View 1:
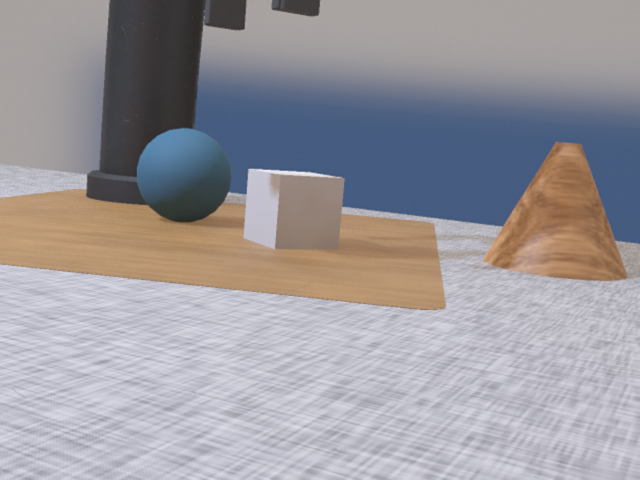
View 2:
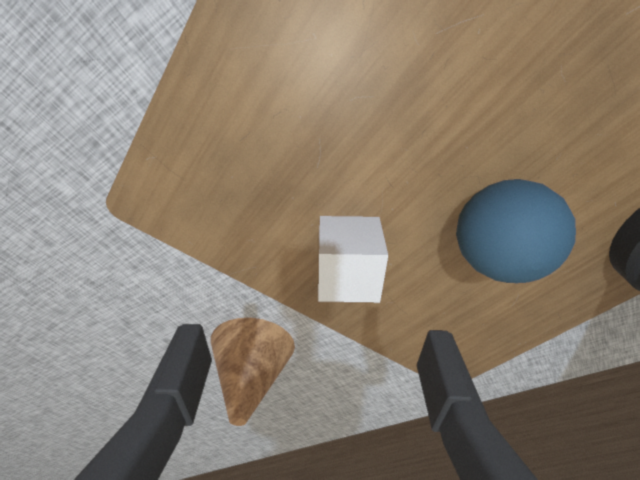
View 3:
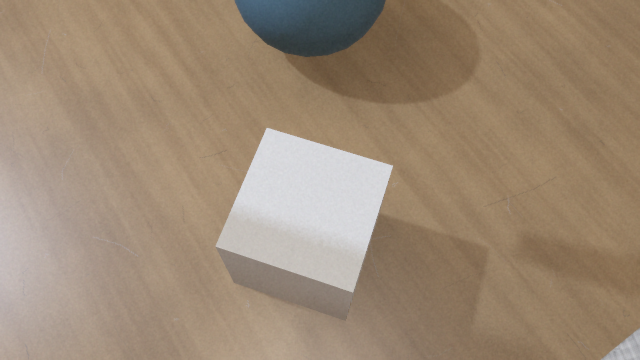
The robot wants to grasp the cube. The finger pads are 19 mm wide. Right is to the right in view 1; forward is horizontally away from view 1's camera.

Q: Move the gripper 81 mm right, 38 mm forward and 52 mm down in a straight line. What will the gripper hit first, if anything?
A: Nothing
